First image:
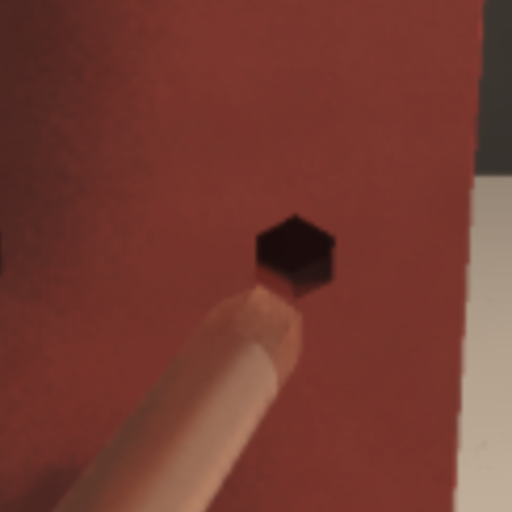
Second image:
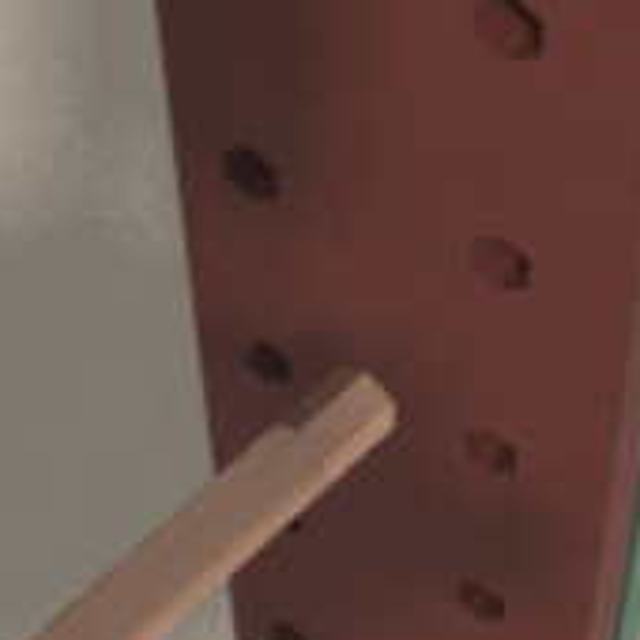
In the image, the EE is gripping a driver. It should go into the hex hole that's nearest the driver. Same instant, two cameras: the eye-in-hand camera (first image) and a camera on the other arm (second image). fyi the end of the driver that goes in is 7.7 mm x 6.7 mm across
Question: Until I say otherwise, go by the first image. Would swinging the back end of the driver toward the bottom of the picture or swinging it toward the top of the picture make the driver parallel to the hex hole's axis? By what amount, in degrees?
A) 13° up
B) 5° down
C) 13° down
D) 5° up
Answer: D
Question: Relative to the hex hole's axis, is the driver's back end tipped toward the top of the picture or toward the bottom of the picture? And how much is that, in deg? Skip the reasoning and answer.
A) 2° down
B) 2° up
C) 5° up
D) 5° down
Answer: D
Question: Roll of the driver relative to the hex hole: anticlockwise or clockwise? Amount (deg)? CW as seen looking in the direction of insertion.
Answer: 1° clockwise
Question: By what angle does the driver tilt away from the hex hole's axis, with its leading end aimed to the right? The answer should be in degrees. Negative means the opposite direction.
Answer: 15
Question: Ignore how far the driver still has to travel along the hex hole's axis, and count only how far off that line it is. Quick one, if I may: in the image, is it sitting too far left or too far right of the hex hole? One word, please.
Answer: left
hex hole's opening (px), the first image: (294, 258)
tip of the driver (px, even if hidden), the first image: (259, 329)
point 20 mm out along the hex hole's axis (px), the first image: (301, 322)
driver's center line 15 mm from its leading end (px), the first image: (206, 404)
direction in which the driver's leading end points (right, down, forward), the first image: [0.35, -0.34, 0.87]
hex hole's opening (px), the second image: (498, 263)
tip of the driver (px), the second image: (371, 393)
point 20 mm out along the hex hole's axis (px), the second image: (410, 392)
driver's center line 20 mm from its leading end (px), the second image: (226, 522)
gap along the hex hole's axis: 22 mm
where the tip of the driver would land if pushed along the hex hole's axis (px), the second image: (470, 253)
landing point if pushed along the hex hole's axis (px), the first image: (257, 258)
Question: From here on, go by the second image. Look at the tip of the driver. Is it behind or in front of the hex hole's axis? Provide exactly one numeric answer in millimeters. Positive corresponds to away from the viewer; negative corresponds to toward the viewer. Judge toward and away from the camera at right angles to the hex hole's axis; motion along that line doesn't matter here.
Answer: 1
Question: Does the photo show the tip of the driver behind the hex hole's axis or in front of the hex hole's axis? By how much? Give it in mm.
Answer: 1 mm behind
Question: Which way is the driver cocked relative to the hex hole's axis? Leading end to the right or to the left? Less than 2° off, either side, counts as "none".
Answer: right
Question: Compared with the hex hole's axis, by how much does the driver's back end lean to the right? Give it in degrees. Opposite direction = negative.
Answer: -12
